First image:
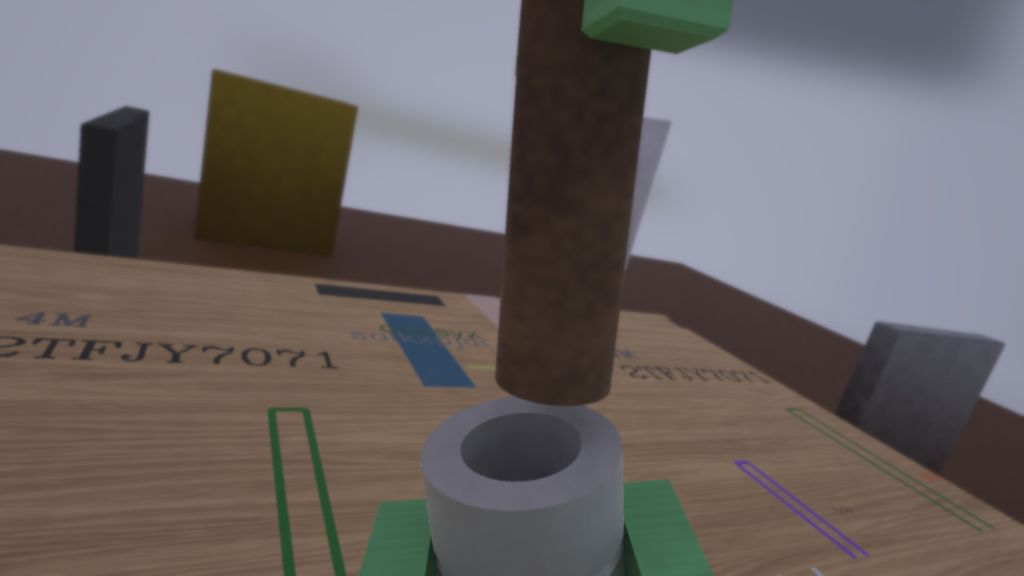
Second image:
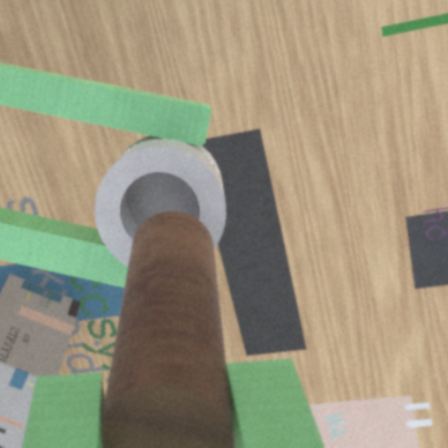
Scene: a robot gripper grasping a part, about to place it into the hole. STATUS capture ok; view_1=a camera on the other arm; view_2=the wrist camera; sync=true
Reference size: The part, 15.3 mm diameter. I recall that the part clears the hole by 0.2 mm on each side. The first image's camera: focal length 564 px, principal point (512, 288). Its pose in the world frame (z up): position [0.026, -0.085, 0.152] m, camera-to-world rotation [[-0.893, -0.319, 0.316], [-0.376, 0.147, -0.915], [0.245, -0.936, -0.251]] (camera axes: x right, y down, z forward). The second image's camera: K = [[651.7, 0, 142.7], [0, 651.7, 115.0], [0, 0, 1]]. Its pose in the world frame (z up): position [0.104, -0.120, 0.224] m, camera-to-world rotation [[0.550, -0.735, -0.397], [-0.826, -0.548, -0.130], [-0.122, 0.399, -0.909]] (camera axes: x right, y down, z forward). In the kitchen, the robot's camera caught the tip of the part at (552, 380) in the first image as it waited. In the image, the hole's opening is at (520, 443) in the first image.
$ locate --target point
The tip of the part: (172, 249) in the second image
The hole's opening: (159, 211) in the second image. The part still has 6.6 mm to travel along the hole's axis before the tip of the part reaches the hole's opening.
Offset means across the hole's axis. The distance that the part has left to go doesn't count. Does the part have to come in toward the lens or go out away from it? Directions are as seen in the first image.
in

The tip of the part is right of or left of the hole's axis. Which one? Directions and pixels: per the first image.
right

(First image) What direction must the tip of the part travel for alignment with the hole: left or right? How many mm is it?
4.7 mm left

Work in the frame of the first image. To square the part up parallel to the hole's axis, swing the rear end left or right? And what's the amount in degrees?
8° left

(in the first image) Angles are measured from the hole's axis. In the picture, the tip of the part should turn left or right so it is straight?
right

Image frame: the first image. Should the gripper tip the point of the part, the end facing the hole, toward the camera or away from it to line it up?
Away from it

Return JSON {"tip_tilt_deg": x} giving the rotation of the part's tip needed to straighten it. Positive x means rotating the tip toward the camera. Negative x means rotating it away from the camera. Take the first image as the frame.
{"tip_tilt_deg": -4}
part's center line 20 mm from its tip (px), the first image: (566, 231)
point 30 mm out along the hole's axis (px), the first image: (502, 213)
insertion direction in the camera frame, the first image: [0.07, 0.95, 0.29]
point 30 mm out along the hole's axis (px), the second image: (146, 258)
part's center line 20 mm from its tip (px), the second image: (170, 305)
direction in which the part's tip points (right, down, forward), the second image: [0.06, -0.24, 0.97]
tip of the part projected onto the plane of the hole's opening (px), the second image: (174, 239)
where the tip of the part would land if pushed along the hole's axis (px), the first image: (555, 425)
